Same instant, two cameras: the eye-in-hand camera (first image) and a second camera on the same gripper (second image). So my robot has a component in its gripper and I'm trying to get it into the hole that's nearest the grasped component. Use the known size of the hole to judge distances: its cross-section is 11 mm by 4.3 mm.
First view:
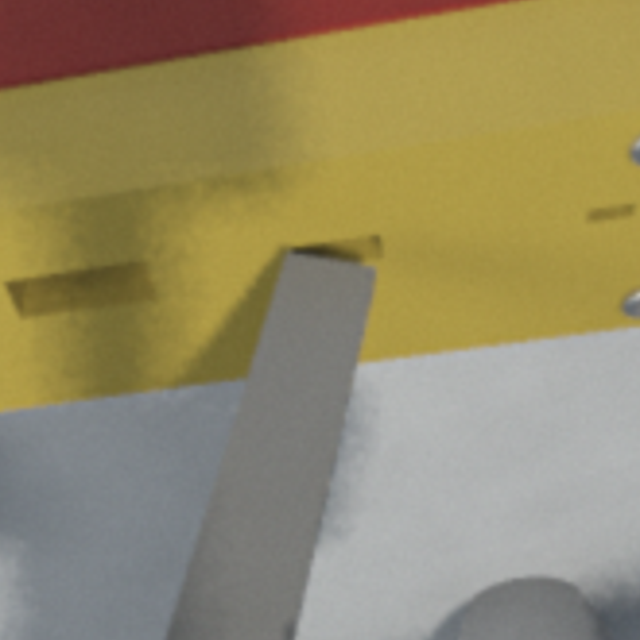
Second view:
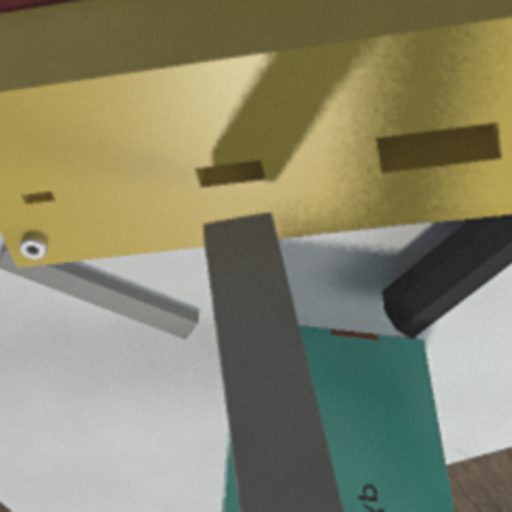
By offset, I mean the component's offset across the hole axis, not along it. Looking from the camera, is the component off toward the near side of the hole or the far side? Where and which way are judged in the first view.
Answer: Near side
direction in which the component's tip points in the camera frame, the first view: [0.24, -0.66, 0.71]
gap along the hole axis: 6.3 mm
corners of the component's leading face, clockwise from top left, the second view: [206, 222], [266, 211], [266, 223], [207, 233]
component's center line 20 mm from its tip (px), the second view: [262, 361]
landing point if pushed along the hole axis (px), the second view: [239, 190]
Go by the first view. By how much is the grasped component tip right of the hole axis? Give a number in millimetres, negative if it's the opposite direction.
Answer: -1.0
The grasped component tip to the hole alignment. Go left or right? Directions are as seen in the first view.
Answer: right
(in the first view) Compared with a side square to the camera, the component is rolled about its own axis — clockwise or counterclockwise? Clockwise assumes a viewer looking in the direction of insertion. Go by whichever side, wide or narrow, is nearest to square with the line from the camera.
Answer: counterclockwise
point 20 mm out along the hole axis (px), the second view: [217, 291]
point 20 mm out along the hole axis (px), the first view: [350, 374]
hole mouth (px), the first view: [337, 253]
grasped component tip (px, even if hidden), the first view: [331, 269]
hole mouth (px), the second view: [230, 174]
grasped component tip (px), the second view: [236, 222]
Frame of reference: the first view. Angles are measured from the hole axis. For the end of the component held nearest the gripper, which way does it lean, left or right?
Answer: left
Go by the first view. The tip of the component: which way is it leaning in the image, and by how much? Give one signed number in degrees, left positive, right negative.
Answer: -13°
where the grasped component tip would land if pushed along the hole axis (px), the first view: [328, 233]
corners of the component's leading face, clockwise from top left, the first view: [293, 254], [371, 267], [369, 284], [292, 271]
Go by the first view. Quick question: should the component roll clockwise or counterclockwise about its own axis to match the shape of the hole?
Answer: counterclockwise
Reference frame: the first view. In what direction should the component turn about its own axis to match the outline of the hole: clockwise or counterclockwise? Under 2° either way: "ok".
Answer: counterclockwise
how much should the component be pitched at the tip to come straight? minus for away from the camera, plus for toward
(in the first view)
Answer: +7°
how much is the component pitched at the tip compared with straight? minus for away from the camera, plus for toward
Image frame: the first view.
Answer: -7°
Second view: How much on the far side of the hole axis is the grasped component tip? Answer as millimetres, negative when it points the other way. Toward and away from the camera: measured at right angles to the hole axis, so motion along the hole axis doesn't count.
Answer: 3.3
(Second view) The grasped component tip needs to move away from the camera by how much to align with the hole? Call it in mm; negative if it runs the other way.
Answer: -3.3
